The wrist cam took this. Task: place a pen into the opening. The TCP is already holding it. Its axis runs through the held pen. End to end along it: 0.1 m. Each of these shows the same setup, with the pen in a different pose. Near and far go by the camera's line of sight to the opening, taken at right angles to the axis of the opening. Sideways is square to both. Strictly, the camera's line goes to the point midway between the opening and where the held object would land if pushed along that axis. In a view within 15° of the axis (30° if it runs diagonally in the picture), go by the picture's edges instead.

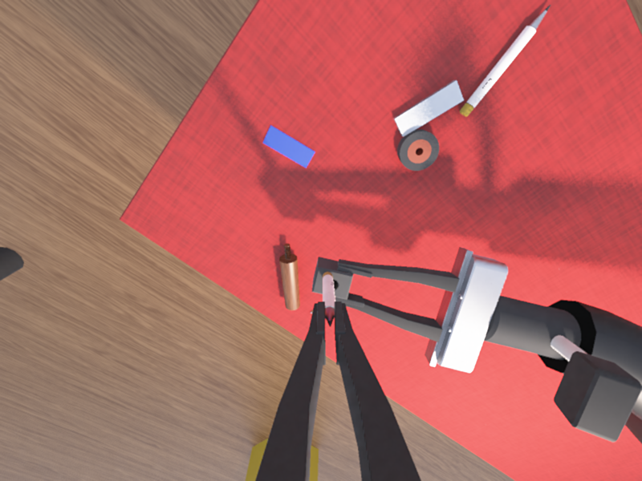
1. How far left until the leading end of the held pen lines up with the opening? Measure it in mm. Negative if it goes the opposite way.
-4.2
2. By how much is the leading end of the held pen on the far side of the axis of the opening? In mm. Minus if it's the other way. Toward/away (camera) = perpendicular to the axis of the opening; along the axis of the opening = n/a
-9.0
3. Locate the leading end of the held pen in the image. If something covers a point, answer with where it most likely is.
(327, 276)
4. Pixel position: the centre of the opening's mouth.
(332, 285)
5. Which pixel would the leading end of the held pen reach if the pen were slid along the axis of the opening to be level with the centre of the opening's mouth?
(327, 276)

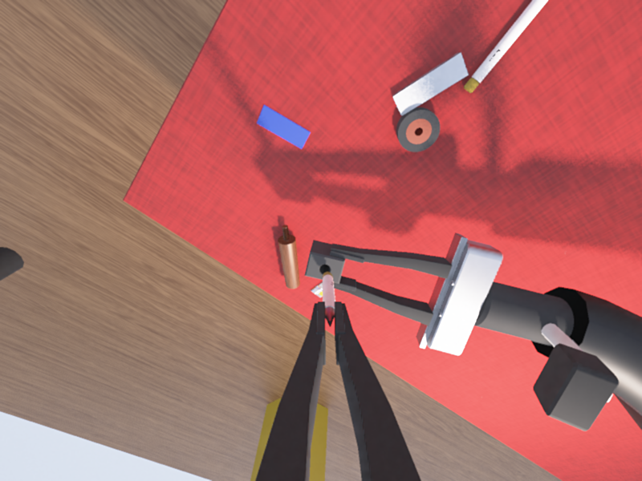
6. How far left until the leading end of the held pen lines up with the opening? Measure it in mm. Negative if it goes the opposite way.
3.2
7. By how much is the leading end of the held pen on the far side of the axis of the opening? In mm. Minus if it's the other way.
3.8
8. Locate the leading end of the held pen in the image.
(327, 276)
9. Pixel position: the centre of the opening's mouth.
(324, 269)
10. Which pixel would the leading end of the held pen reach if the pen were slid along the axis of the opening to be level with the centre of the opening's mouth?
(327, 273)

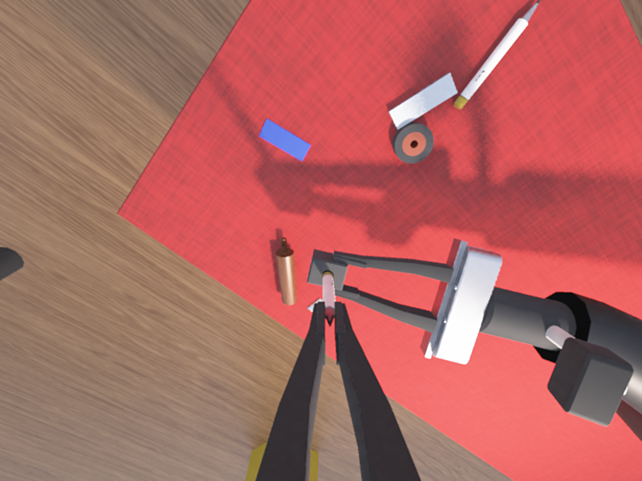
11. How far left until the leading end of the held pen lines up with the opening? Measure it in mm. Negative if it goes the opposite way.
0.0
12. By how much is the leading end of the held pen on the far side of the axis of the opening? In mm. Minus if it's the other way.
0.0
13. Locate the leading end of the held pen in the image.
(327, 276)
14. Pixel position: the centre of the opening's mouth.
(327, 275)
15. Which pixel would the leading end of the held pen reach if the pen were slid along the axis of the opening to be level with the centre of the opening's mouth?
(327, 275)

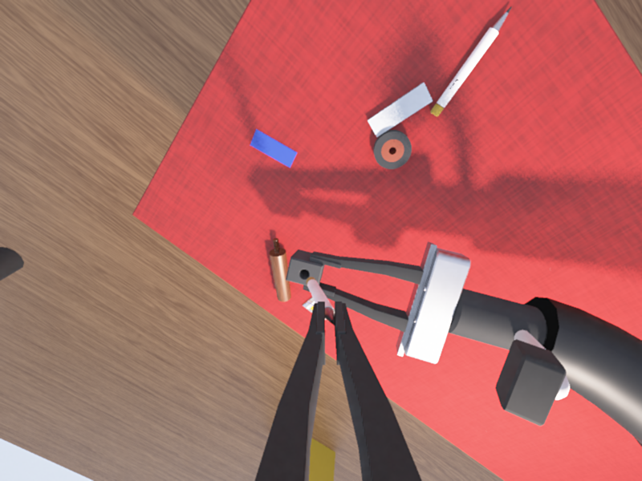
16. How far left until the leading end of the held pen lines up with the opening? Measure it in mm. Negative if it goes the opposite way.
9.0
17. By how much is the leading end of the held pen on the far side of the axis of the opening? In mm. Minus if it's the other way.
-4.9
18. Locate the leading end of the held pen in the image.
(310, 281)
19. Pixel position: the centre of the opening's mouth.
(304, 274)
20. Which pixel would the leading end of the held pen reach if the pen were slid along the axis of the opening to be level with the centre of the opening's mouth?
(314, 274)

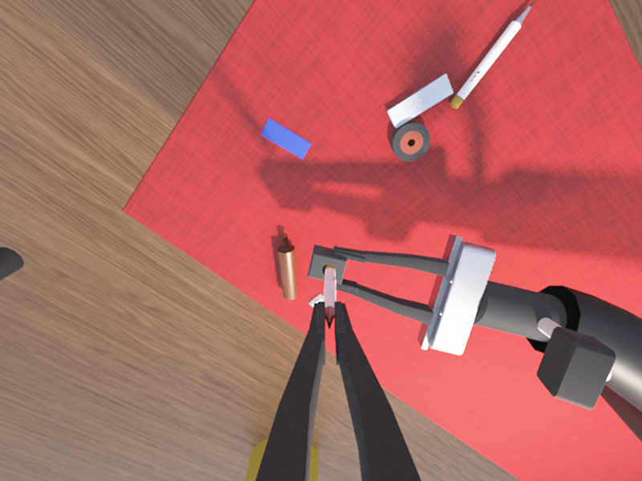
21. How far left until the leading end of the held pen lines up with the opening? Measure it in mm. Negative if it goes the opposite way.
2.6
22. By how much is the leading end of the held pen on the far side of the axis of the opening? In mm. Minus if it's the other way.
-4.5
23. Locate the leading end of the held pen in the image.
(330, 268)
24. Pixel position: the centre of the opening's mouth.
(327, 269)
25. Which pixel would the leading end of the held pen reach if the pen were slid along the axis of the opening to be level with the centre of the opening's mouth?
(329, 265)

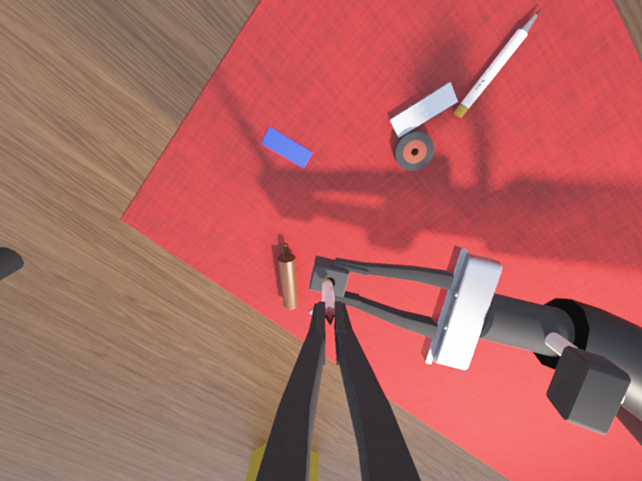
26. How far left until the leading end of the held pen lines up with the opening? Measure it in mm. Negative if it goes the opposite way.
-2.4
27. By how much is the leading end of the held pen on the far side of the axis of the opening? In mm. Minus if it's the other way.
-0.9
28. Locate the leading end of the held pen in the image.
(327, 283)
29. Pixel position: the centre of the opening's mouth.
(329, 282)
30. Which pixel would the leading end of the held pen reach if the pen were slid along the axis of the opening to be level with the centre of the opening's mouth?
(326, 281)

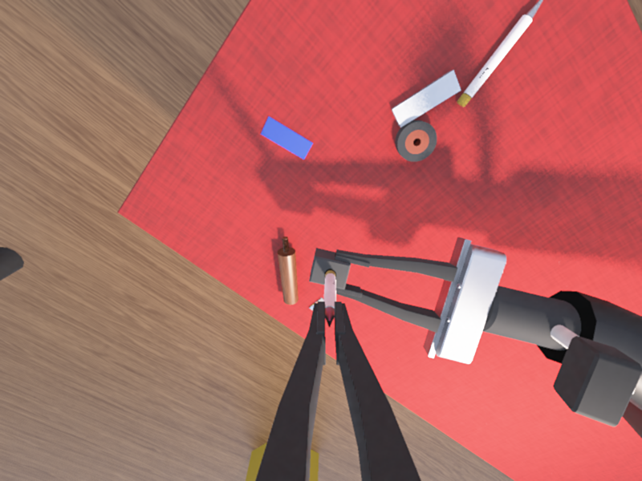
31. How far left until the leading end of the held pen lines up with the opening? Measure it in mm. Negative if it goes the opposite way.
0.2
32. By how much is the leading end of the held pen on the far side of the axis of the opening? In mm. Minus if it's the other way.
0.2
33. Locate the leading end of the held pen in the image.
(330, 274)
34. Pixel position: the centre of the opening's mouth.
(330, 274)
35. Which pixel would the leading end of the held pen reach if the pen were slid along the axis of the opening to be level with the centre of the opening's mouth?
(330, 274)

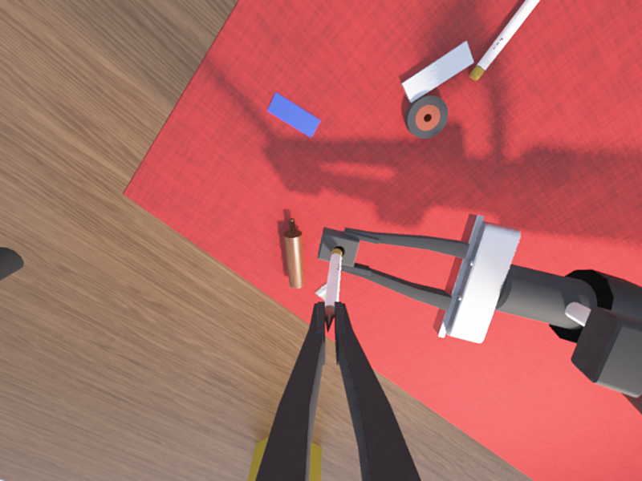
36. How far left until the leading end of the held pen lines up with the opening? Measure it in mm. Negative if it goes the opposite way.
-2.2
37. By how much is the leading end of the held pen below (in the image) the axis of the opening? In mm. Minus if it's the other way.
0.5
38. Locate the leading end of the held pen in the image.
(336, 252)
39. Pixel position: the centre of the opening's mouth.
(338, 251)
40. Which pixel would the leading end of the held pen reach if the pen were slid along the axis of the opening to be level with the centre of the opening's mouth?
(336, 252)
